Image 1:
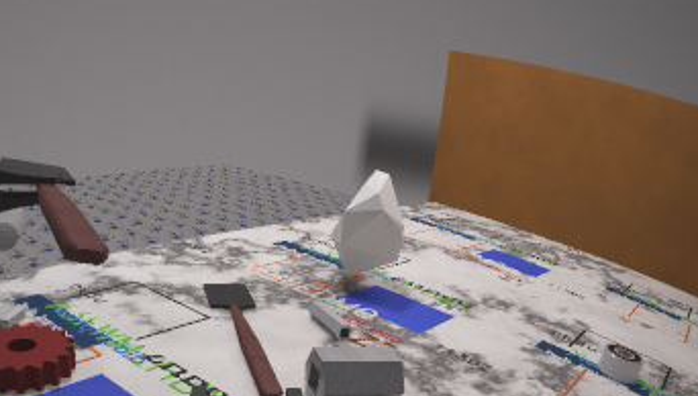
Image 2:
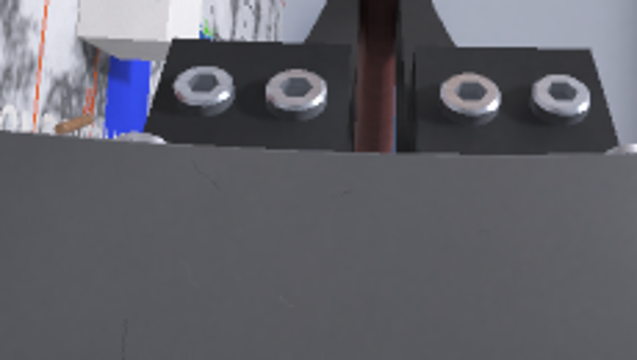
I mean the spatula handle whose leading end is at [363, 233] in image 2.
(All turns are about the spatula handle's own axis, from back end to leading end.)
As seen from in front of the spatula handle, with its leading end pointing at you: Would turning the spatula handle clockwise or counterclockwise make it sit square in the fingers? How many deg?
Counterclockwise, 12°
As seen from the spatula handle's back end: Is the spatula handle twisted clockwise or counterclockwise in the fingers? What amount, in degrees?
Counterclockwise, 12°
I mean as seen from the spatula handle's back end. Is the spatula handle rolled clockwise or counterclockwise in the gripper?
Counterclockwise
